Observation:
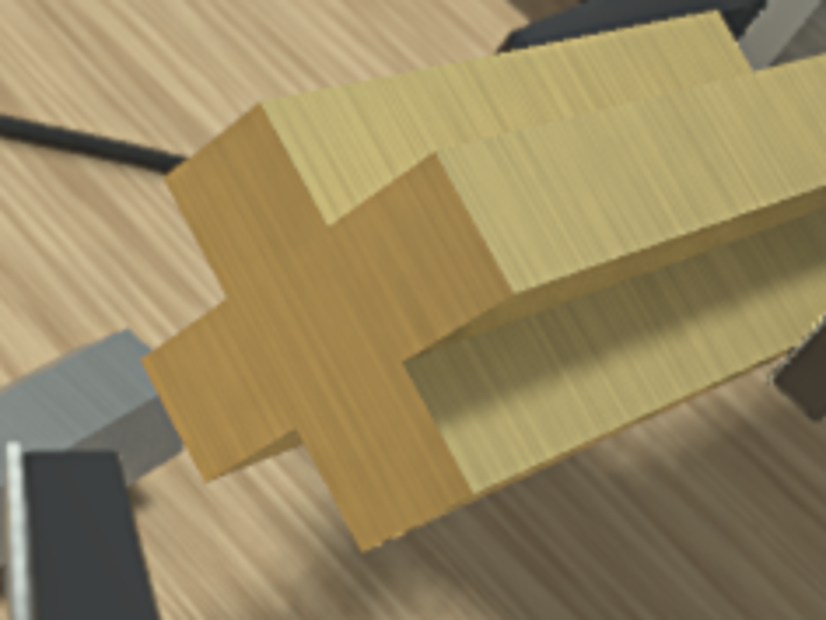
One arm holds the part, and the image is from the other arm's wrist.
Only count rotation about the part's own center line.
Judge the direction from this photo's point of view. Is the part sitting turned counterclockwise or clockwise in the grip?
Clockwise

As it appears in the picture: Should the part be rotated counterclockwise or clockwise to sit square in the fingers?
Counterclockwise

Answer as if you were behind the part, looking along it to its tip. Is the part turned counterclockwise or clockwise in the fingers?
Counterclockwise
